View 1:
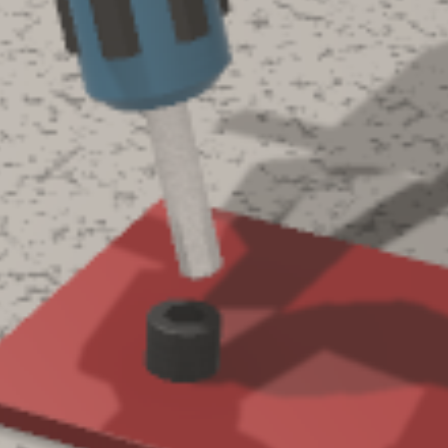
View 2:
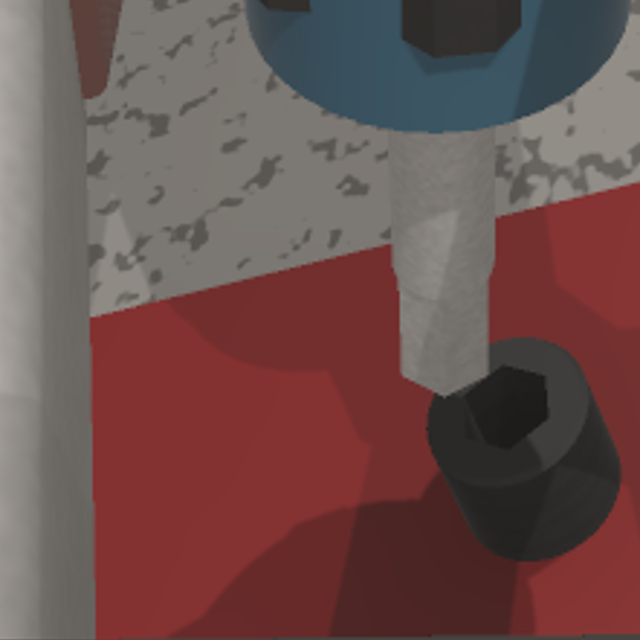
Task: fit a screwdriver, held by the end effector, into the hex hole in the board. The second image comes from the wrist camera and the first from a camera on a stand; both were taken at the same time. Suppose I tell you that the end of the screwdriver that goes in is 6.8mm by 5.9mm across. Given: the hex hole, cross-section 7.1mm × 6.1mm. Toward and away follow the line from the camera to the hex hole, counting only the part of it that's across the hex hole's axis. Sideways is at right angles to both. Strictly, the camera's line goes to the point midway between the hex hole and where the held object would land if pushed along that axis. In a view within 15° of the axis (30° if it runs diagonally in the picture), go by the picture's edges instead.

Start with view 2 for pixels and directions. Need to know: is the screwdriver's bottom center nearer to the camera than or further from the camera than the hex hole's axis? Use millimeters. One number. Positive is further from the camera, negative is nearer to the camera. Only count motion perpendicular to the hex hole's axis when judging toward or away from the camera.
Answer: -1

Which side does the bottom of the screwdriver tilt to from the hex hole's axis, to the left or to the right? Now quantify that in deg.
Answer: left, 15.7°

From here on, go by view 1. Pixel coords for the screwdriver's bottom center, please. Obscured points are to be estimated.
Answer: (202, 272)

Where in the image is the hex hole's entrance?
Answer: (184, 315)

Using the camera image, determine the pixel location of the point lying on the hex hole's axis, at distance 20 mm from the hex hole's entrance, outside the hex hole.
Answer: (191, 203)

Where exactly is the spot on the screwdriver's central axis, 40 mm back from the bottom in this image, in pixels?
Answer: (149, 34)

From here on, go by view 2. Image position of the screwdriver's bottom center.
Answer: (445, 358)

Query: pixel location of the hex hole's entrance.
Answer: (505, 406)

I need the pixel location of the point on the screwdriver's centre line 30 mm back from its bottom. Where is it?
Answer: (439, 33)

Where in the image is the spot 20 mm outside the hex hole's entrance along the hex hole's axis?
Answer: (419, 220)

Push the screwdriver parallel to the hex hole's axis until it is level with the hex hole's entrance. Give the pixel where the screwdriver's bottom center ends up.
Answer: (478, 428)

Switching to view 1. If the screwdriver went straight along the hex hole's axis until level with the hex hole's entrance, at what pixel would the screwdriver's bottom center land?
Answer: (199, 315)
